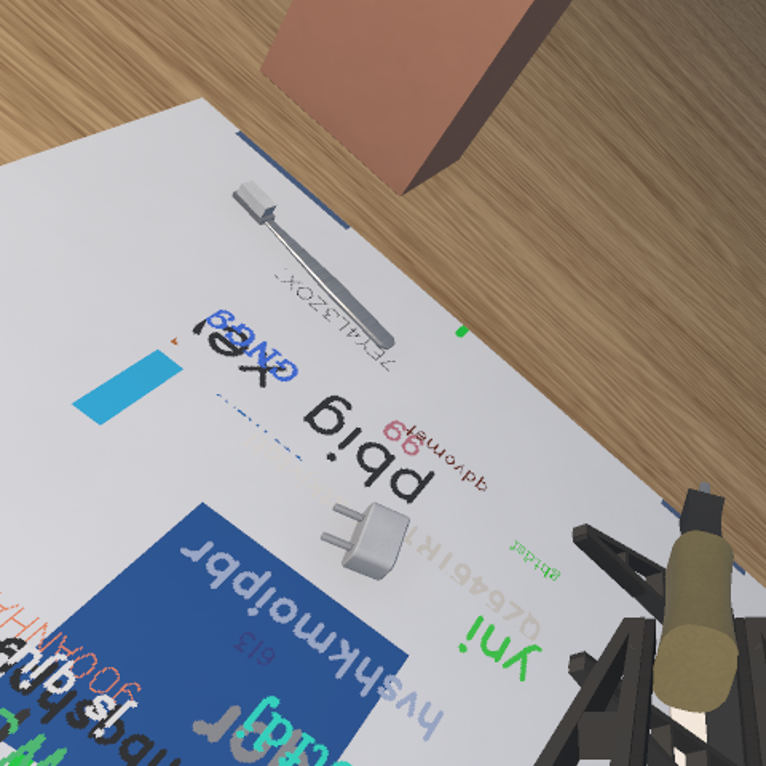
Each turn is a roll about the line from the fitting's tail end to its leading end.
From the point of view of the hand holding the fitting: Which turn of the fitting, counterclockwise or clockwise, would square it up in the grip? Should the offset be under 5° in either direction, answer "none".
counterclockwise
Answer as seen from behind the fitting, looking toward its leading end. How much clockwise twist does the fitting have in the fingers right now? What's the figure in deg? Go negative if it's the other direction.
15
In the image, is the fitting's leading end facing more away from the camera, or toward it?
away
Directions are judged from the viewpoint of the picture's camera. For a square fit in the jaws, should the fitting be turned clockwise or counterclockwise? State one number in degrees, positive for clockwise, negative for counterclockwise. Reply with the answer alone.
-15
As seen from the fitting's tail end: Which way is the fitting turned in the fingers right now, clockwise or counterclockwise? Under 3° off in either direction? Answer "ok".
clockwise
